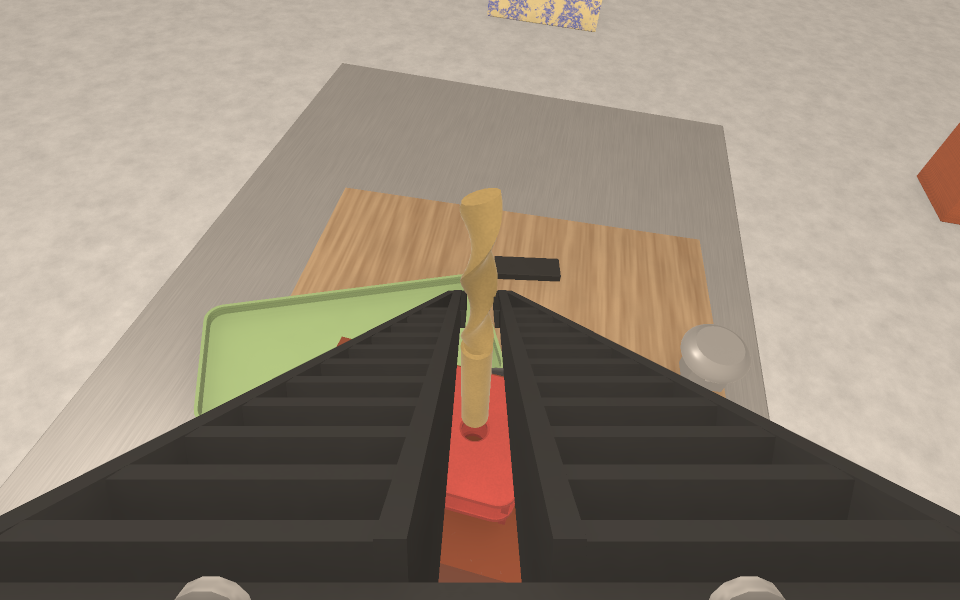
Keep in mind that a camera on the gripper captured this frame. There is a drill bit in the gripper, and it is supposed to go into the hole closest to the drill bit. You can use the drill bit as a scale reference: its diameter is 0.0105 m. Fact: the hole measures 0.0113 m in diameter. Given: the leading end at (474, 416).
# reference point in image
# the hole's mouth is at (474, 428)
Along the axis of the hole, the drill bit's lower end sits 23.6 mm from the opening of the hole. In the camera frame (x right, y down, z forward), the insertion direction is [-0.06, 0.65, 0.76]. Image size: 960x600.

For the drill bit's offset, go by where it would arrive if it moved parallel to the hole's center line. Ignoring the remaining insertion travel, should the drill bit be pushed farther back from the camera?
Yes.

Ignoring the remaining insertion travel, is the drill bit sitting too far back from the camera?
No.

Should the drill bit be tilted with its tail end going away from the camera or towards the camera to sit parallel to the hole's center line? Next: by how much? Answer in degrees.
away, 2.0°

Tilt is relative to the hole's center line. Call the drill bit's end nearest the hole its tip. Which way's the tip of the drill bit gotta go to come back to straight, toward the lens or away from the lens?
Toward

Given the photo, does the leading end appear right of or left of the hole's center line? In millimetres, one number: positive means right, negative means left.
-0.5

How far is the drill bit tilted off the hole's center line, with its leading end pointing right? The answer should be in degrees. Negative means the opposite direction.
+2.2

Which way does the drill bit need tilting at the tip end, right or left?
Left

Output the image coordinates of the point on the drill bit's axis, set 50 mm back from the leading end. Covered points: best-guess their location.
(477, 344)

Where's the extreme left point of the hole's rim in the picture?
(461, 426)

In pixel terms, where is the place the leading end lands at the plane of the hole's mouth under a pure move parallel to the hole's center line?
(471, 444)
